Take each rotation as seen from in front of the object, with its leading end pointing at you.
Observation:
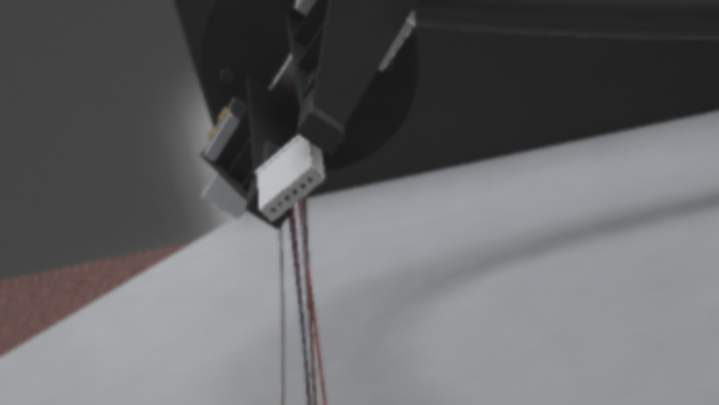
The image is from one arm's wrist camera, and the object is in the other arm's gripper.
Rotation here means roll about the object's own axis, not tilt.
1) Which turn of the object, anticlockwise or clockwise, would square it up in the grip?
Anticlockwise

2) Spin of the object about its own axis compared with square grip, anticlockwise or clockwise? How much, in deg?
15° clockwise
